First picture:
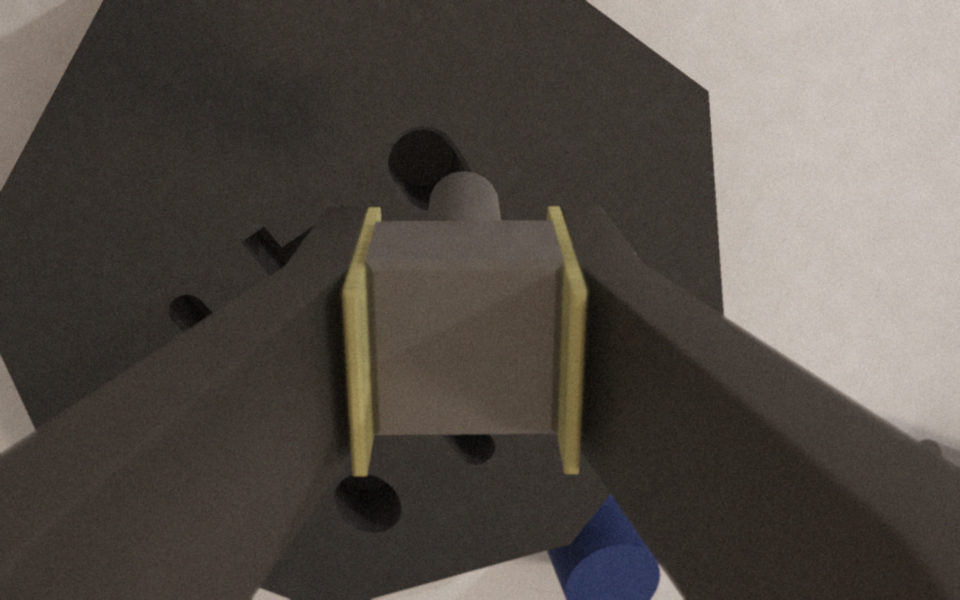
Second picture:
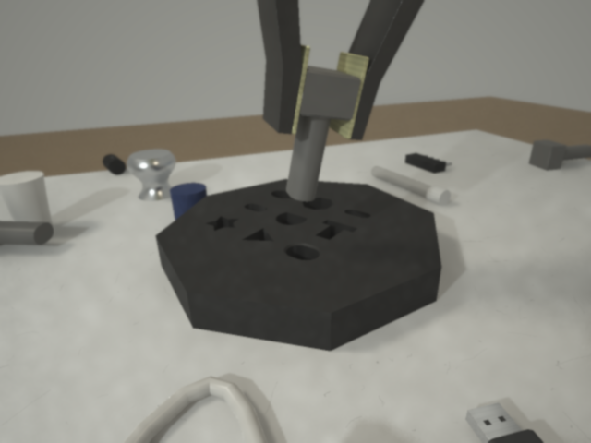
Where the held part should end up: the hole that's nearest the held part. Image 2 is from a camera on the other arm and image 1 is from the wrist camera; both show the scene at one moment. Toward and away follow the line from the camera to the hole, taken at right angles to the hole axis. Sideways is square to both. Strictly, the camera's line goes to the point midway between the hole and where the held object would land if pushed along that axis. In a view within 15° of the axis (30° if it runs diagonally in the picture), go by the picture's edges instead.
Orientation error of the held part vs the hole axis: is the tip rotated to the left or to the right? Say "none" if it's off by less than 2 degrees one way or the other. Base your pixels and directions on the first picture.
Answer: right

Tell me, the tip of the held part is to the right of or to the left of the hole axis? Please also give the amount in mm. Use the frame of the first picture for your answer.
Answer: right, 2.2 mm

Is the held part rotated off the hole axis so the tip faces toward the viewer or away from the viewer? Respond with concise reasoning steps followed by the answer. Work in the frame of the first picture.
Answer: Tip at (464, 218)
50 mm back along its center line: (464, 333)
If it were straight, that would be at (534, 355)
The difference has a component of 46.3 px toward the viewer
At about 6.7 px/mm, that's 46.3 / 6.7 = 6.9 mm
Its rear end leans asin(6.9 / 50) = 8° that way, so its tip points away from the viewer
Answer: away

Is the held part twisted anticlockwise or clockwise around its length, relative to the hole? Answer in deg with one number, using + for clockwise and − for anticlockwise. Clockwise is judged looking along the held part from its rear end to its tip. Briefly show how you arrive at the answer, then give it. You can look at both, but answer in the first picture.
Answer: Across its tip, its midline runs from (429, 218) to (498, 218)
Matched to the hole, that would run from (435, 236) to (493, 200)
So it's rolled about 33° clockwise
Answer: 33

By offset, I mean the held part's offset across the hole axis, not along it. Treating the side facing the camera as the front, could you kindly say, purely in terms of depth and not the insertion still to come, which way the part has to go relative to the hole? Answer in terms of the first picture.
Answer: Toward the back

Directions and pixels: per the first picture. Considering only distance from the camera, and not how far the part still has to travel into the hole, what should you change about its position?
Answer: Move it farther from the camera
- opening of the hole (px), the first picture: (428, 172)
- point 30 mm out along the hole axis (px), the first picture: (454, 225)
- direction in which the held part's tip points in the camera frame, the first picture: [-0.02, -0.37, 0.93]
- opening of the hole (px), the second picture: (302, 251)
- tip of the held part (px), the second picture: (300, 194)
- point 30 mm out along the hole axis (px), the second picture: (301, 196)
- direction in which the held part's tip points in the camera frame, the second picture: [-0.17, 0.90, 0.41]
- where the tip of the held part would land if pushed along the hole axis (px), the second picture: (301, 253)
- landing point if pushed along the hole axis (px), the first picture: (434, 161)

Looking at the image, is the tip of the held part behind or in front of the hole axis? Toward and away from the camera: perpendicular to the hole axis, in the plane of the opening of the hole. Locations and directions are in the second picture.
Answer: in front

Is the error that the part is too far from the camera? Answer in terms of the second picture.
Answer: No
